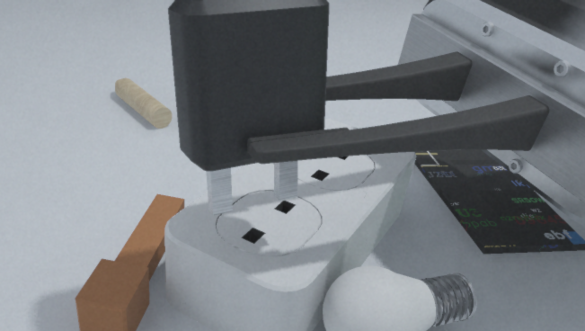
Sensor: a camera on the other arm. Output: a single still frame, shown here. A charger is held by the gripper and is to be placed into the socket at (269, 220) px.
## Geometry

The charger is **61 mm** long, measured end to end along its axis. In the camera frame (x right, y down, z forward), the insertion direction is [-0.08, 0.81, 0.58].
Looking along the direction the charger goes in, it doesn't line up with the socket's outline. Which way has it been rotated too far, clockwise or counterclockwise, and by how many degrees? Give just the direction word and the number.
clockwise 35
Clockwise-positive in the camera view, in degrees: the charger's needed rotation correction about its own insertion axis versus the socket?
-35°
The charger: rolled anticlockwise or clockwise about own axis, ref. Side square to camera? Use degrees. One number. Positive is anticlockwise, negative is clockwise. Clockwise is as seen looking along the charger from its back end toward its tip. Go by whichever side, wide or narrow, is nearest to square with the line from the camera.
23
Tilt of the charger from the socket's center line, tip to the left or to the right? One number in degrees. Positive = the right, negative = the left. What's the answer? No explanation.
6
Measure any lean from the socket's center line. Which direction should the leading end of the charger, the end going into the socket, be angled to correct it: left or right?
left
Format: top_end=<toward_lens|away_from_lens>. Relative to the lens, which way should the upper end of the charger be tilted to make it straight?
top_end=toward_lens
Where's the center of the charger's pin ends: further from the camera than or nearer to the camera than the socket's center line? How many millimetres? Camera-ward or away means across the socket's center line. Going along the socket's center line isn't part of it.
17.5 mm nearer
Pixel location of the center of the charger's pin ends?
(253, 204)
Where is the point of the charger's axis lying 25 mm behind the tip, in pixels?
(252, 127)
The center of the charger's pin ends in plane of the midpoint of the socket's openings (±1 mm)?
no
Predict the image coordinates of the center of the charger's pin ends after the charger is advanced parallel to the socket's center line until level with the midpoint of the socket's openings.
(249, 249)
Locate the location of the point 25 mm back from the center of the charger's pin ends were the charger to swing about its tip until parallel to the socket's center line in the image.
(261, 131)
